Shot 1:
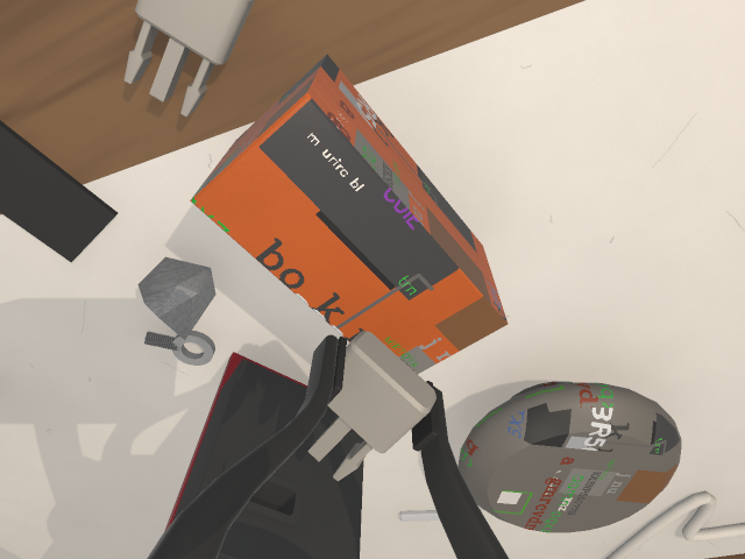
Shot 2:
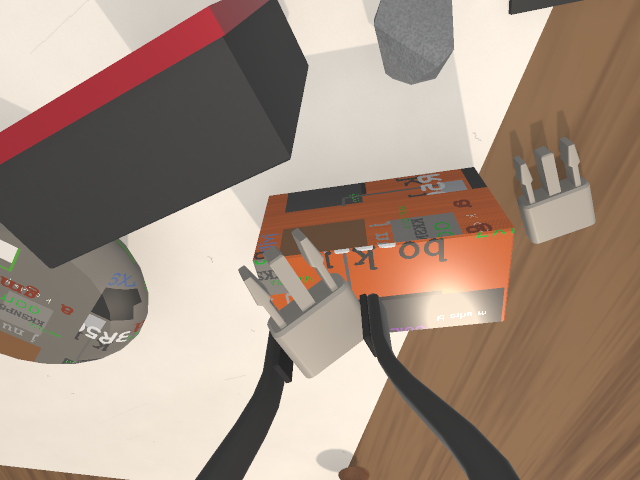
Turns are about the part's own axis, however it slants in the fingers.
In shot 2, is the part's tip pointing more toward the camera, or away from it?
toward
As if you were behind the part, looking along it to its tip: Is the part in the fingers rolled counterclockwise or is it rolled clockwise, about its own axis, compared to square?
clockwise
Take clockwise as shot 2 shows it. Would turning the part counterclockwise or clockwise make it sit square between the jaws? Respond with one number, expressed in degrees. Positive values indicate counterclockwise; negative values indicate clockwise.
-26
